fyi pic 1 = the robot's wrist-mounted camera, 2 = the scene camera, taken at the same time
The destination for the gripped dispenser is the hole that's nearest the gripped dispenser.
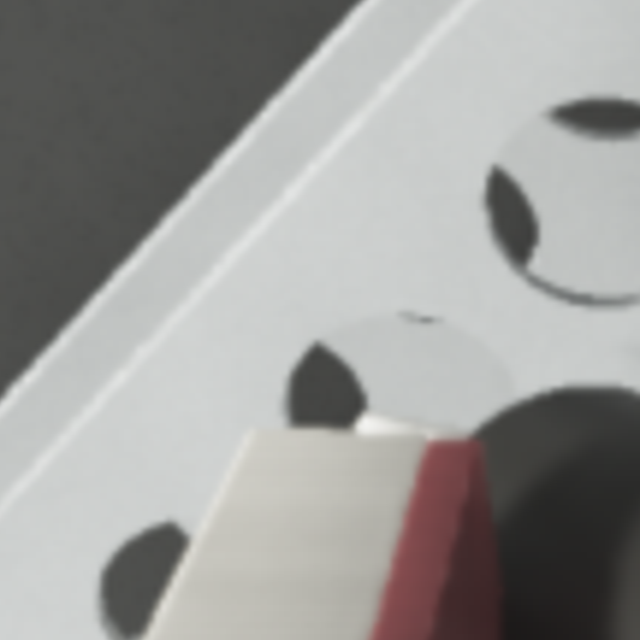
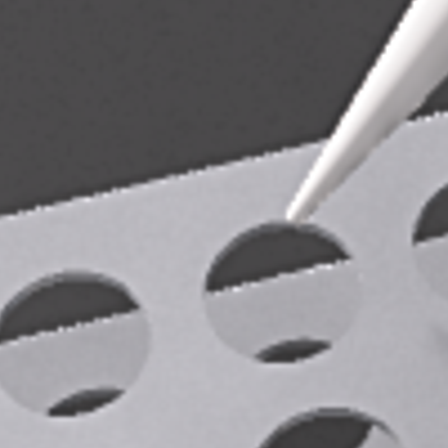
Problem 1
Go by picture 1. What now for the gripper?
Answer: Swing the gripped dispenser's tail end 13° left and 29° to the far side, pivoting on its tip. Move the gripped dispenser 4.4 mm to the far side. Then push it straight in.
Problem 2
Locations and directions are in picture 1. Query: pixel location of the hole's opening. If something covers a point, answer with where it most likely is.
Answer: [402, 413]
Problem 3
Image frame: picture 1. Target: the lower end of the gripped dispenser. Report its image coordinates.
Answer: [373, 427]
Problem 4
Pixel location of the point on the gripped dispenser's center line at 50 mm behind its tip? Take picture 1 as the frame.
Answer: [564, 543]
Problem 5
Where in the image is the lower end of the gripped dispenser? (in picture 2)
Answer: [295, 217]
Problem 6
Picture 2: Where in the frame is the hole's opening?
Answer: [282, 291]
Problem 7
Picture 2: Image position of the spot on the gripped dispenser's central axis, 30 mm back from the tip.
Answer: [417, 60]
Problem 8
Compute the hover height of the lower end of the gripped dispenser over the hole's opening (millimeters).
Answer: 8.9 mm
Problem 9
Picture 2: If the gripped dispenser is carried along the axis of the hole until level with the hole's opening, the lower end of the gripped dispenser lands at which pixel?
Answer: [300, 256]
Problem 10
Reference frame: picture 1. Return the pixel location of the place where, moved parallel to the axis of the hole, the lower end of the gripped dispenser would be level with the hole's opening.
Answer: [386, 363]
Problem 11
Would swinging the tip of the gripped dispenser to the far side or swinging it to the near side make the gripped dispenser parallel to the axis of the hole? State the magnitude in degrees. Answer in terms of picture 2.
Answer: Far side, 5°
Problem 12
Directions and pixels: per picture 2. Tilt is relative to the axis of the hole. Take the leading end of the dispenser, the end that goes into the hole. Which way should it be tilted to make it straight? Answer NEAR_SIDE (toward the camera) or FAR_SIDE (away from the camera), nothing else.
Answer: FAR_SIDE
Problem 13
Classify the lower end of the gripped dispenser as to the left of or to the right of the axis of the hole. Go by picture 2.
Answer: Right
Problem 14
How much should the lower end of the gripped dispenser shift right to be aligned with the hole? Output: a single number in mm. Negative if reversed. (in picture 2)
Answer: -2.6
